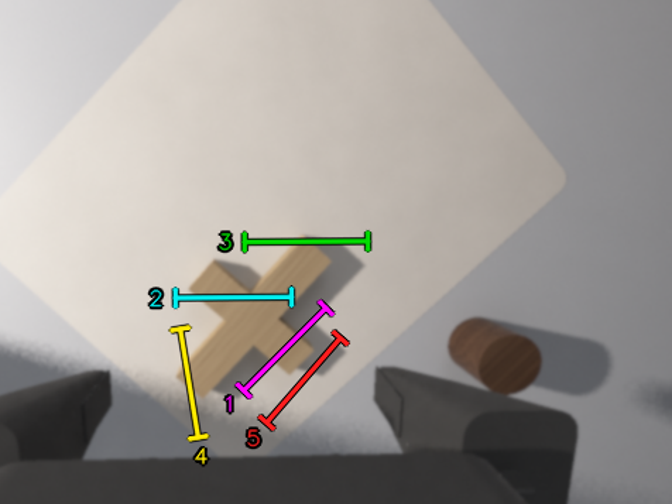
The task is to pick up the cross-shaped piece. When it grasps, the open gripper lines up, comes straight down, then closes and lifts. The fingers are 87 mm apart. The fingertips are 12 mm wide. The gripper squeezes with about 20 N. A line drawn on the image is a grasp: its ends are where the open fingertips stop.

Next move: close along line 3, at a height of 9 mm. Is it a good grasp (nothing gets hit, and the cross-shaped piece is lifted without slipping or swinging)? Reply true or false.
false
